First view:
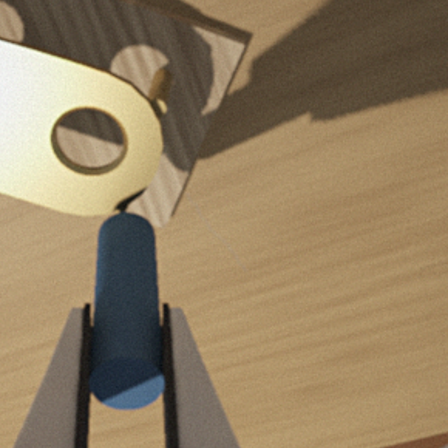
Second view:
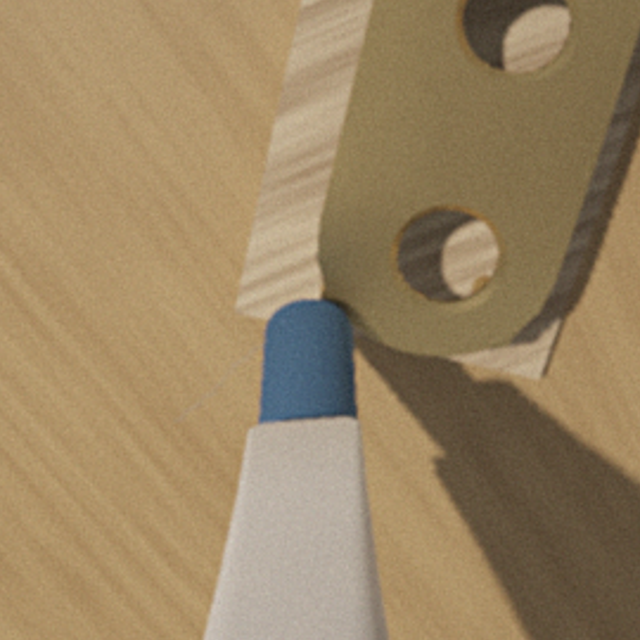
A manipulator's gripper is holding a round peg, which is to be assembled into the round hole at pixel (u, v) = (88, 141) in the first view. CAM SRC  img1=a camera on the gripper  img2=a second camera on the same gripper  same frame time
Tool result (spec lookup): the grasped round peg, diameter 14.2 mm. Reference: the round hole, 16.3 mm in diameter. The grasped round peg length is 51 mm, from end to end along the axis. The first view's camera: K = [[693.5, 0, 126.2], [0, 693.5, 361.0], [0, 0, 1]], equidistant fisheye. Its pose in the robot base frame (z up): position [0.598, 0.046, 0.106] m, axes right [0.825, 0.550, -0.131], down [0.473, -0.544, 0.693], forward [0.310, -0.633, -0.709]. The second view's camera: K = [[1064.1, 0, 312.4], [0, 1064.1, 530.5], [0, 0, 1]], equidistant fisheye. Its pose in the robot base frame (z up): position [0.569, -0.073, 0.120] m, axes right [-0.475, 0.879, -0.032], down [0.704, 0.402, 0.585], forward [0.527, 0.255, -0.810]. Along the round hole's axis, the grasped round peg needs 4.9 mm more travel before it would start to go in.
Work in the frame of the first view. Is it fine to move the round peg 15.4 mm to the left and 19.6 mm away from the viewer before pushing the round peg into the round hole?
No. That move goes the wrong way. Swing the round peg's rear end 7° to the left and 3° away from the viewer, pivoting on its tip. Shift the round peg 15.4 mm to the left and 19.6 mm toward the viewer. Then slide it straight in.
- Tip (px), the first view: (126, 236)
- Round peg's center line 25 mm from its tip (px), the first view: (126, 299)
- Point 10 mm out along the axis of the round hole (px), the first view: (80, 161)
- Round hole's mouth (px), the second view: (448, 260)
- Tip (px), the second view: (308, 336)
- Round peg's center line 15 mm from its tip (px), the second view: (308, 391)
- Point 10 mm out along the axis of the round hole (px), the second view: (453, 284)
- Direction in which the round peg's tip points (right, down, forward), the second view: [0.00, -0.68, 0.73]
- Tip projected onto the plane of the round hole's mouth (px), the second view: (309, 323)
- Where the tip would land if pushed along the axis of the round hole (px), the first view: (129, 225)
